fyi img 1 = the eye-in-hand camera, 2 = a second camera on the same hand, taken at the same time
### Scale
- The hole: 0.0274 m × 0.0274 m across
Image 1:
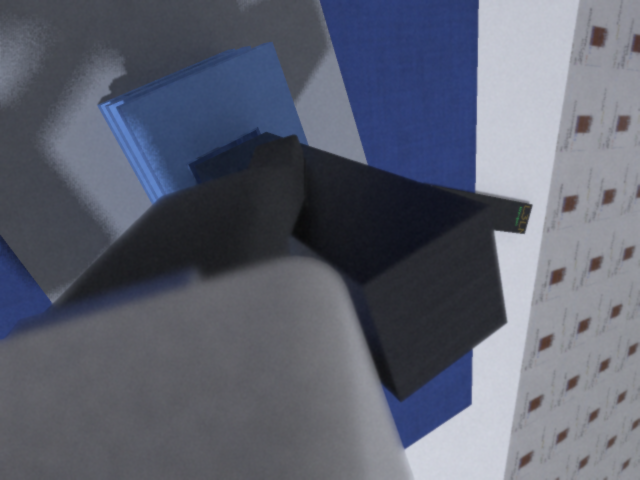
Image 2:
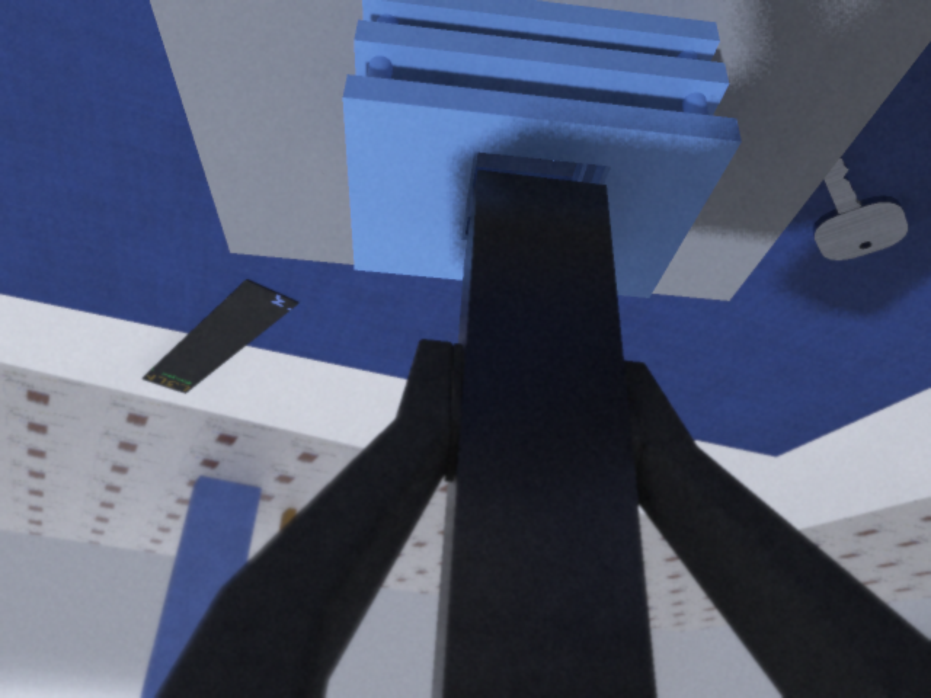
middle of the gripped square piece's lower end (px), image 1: [246, 184]
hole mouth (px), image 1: [239, 181]
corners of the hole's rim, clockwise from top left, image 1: [189, 164], [256, 129], [283, 197], [222, 233]
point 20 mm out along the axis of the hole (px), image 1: [265, 191]
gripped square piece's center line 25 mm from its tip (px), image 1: [275, 202]
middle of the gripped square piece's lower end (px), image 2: [530, 224]
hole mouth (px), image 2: [530, 205]
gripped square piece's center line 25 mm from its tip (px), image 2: [530, 311]
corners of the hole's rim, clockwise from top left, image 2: [477, 155], [606, 168], [575, 248], [465, 237]
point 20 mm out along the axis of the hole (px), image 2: [530, 277]
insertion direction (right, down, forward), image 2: [0.05, -0.87, 0.50]
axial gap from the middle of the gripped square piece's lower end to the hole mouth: 6 mm
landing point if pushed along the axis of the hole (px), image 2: [530, 205]
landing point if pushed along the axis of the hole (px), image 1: [239, 181]

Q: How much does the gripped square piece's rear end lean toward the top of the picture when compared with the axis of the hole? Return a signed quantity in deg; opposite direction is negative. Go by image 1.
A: -5

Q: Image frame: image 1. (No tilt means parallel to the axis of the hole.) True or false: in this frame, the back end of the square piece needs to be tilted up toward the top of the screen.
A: True

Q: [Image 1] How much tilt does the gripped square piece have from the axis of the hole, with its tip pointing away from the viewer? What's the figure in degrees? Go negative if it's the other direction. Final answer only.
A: +4

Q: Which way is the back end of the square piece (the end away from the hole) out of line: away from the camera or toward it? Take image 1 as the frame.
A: Toward it
